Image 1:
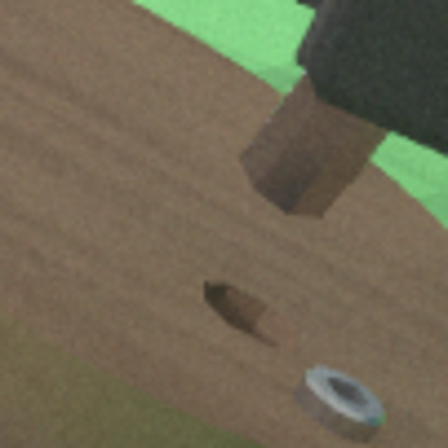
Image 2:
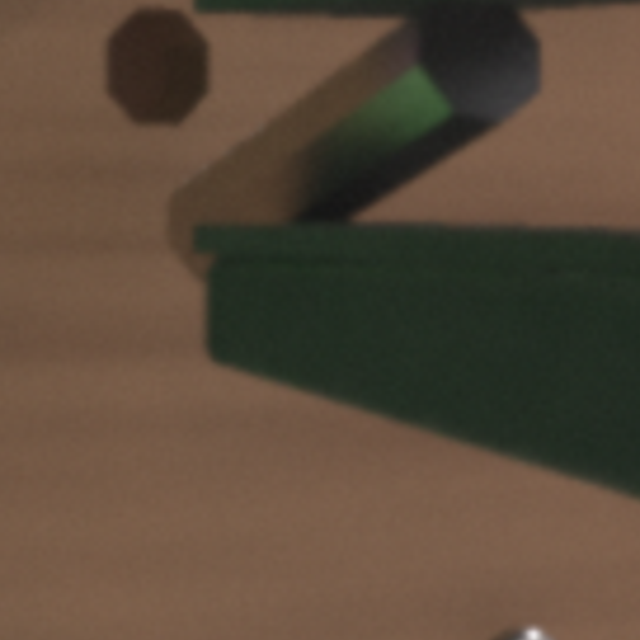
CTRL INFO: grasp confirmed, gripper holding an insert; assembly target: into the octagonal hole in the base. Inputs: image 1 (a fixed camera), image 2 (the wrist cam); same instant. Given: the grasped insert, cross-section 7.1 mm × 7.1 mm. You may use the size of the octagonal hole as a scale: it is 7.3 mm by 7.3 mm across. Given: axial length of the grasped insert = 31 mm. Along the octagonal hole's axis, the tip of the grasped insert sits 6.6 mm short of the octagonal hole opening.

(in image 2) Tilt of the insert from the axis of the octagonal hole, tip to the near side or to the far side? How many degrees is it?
1° to the far side
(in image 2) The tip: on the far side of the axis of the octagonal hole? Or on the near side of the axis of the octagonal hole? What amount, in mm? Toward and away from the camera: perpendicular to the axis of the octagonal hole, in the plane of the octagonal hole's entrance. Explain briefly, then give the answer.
Image 2: tip at (221, 229), octagonal hole at (158, 66)
Image 1: tip at (287, 177), octagonal hole at (249, 315)
Let g be the gap along the axis, d the offset away from image 2's camera, and s the offset downward in image 2
s ≈ 10.0 mm
In image 2 it looks 3.1 mm out along the axis: 0.45 g + 0.89 d - 0.06 s = 3.1
In image 1 it looks 9.3 mm out along the axis: 0.95 g - 0.07 d + 0.32 s = 9.3
Solving: g = 6.5 mm, d = 0.9 mm
Final answer: 0.9 mm to the far side
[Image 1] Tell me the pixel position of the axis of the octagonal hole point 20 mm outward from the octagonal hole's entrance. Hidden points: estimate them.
(409, 68)
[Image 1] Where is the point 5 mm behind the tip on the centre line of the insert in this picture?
(325, 129)
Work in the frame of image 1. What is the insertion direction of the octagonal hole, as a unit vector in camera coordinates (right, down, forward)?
[-0.47, 0.72, 0.51]
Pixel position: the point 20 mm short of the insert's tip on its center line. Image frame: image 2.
(376, 123)
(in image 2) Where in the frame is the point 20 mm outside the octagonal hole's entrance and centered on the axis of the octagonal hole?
(317, 56)
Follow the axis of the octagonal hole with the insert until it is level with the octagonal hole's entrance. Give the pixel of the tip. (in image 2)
(172, 227)
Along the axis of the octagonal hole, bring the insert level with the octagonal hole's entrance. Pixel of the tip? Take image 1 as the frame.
(238, 254)
